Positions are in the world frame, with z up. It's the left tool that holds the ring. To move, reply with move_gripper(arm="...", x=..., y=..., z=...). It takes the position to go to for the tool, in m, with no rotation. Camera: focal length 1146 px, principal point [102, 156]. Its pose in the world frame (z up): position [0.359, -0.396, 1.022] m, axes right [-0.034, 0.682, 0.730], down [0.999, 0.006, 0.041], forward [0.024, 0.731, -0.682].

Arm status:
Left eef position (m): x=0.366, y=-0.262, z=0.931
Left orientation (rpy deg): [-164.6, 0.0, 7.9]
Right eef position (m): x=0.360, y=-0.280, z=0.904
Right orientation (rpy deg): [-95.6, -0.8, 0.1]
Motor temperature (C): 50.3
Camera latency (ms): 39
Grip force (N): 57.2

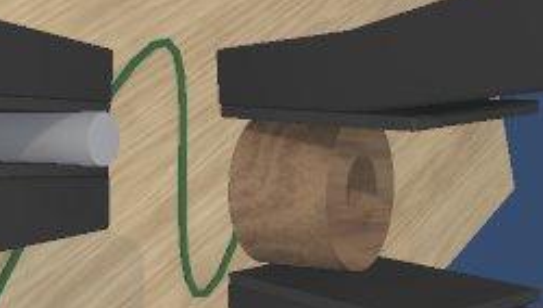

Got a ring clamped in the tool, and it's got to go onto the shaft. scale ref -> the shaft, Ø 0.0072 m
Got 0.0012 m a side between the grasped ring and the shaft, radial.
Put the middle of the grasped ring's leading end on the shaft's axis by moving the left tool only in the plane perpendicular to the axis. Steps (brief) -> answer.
Now at x=0.366, y=-0.262, z=0.931
Move by x=-0.006, y=-0.020, z=0.002
x: 0.366 - 0.006 = 0.360
y: -0.262 - 0.020 = -0.282
z: 0.931 + 0.002 = 0.933
So: move_gripper(arm="left", x=0.360, y=-0.282, z=0.933)
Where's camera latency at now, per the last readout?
39 ms
